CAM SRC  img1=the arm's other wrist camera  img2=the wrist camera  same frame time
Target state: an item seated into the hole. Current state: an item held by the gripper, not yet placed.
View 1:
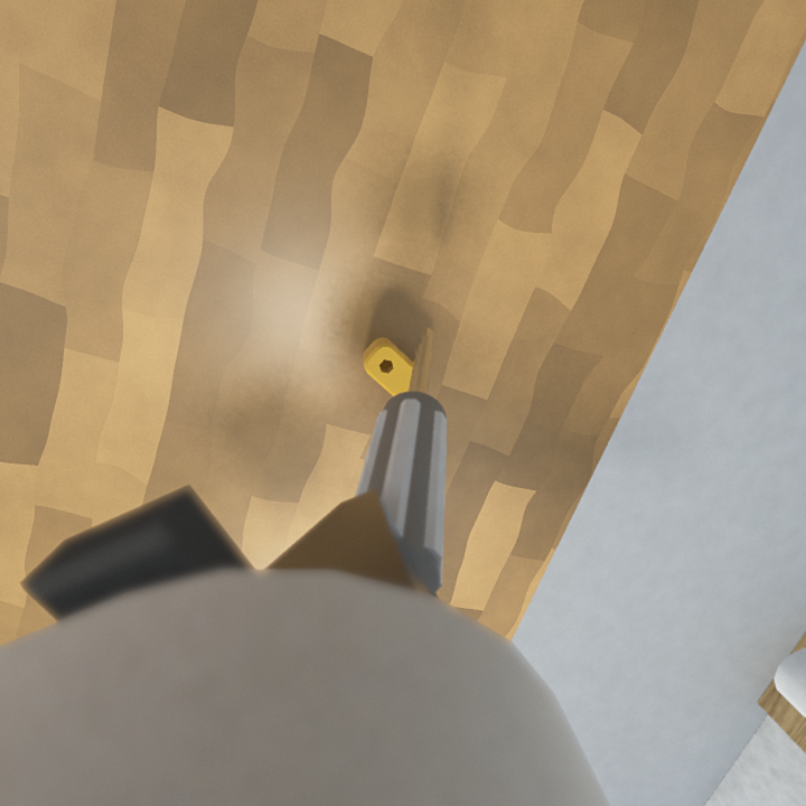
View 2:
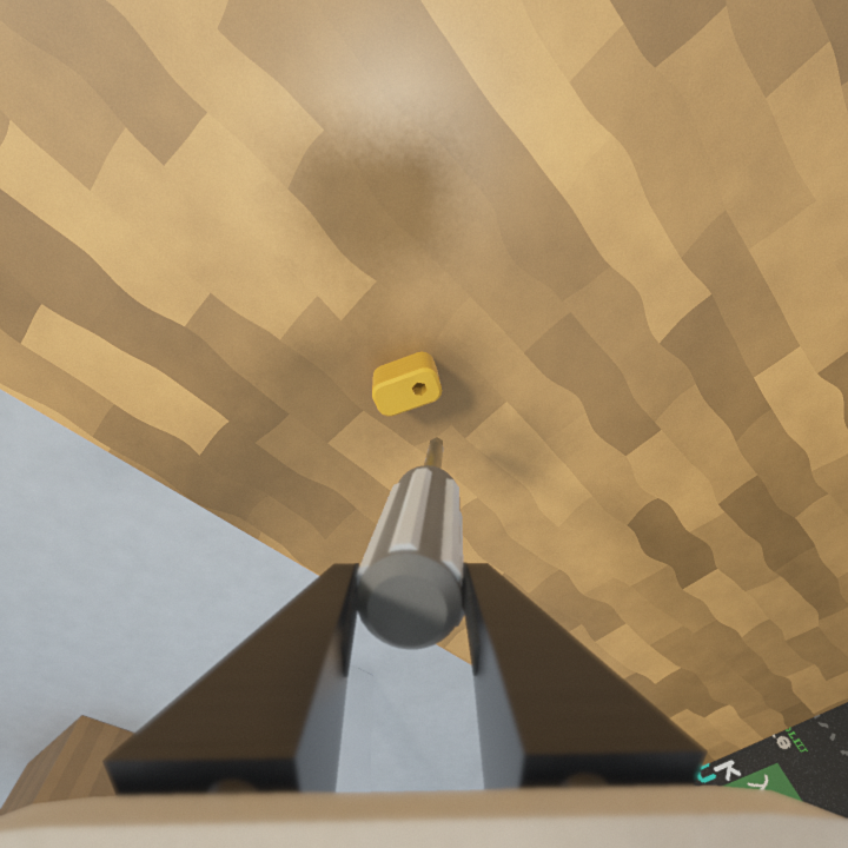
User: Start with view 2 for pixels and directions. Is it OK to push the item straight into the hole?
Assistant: No. Tilt the item's rear end 5 deg right and 20 deg to the far side, pivoting on its leading end. Turn it 21 deg counterclockwise, as seen from its rear end. Shift the item 0.41 cm left and 2.63 cm to the near side. Then push it straight in.
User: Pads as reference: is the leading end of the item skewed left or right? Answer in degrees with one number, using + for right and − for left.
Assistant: 5
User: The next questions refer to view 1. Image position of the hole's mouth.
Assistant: (386,366)
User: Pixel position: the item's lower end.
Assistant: (426,333)
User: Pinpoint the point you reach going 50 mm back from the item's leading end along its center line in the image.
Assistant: (419,383)
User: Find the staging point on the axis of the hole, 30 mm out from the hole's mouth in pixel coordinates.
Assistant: (391,379)
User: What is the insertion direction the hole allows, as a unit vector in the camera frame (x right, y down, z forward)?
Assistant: [-0.12, -0.28, 0.95]
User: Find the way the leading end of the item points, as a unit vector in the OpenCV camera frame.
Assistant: [0.11, -0.53, 0.84]
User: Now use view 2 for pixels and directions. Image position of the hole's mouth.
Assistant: (419,389)
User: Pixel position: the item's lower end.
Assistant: (436,443)
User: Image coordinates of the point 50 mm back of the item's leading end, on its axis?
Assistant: (431,474)
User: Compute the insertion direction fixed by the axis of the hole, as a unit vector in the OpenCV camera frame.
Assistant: [-0.07, -0.50, 0.86]
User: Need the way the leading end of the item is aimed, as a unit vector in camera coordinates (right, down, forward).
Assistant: [0.07, -0.20, 0.98]
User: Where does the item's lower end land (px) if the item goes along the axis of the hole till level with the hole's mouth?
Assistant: (434,431)
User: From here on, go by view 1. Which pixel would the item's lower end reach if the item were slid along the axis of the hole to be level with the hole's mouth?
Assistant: (422,330)
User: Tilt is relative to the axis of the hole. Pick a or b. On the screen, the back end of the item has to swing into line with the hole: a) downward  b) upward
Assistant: b
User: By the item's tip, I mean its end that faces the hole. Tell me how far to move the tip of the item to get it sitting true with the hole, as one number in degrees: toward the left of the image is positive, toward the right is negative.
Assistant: 13°
